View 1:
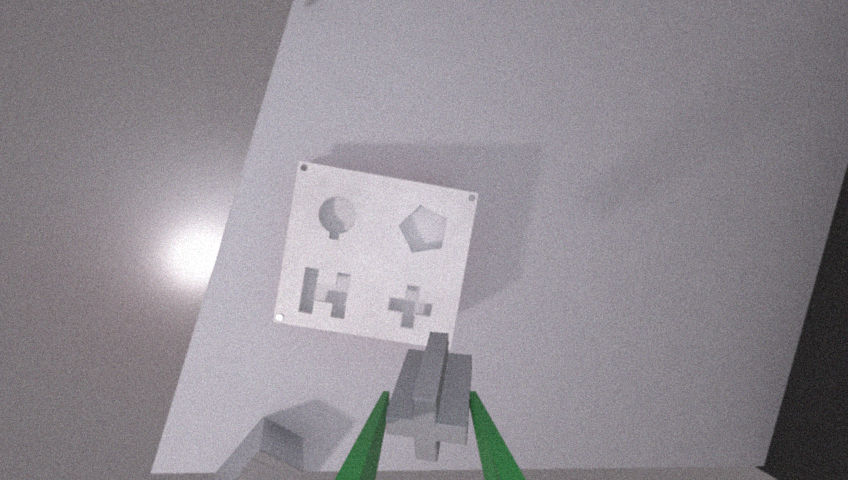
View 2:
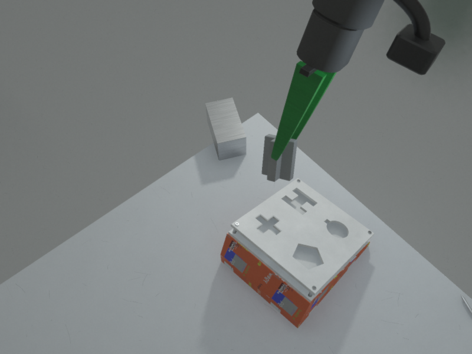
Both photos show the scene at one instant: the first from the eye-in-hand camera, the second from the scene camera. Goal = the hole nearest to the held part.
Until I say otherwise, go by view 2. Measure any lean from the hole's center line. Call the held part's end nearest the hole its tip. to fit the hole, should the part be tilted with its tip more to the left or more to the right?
left
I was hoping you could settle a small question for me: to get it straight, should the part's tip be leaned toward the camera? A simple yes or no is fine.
No
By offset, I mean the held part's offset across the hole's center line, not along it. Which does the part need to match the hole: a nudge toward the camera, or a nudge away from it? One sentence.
It needs a nudge away from the camera.
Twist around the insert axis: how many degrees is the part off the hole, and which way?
10°, counterclockwise
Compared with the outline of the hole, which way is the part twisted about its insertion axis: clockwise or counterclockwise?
It's twisted counterclockwise.
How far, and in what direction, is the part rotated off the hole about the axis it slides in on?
10 degrees counterclockwise
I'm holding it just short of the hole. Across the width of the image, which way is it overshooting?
To the left.
